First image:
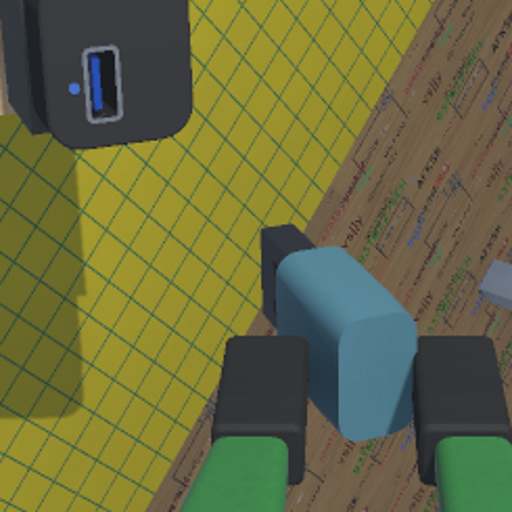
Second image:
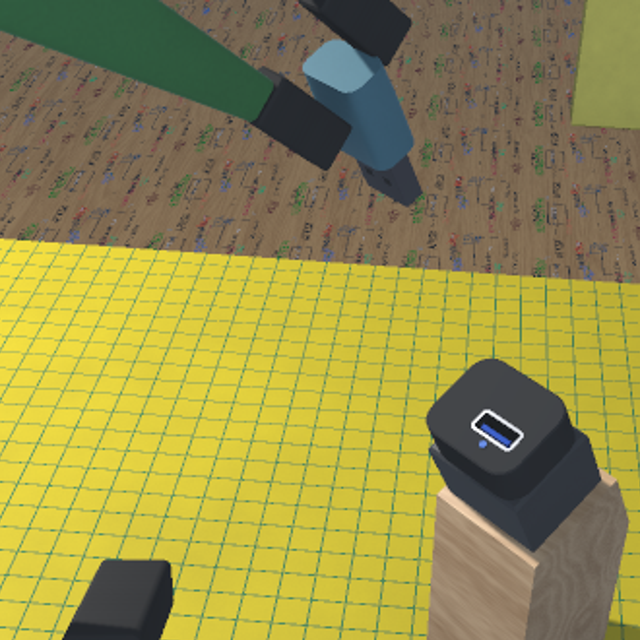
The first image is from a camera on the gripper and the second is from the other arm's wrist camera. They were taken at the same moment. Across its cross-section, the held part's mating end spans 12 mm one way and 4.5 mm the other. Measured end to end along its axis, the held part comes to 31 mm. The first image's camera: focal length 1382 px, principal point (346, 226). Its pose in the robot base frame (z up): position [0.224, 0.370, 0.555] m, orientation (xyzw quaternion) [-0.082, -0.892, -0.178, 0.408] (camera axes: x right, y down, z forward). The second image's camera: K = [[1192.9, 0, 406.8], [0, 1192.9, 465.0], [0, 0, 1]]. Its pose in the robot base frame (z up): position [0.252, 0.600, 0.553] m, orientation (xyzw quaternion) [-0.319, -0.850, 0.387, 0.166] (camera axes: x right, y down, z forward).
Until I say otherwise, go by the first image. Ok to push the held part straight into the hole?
Yes. It's lined up and straight, so guide it straight in.

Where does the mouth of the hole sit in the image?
(102, 84)

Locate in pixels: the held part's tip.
(277, 268)

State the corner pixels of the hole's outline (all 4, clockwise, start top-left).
(86, 52), (114, 49), (118, 116), (91, 119)

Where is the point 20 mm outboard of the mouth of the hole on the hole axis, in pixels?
(132, 116)

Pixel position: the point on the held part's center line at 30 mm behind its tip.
(373, 373)

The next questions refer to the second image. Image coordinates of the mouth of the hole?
(497, 430)

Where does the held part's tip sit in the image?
(395, 189)

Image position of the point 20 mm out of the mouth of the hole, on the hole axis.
(478, 386)

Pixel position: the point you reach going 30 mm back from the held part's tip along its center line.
(343, 70)

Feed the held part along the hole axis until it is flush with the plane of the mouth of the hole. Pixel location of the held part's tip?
(497, 430)

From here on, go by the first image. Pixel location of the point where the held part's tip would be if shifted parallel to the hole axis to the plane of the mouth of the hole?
(102, 84)
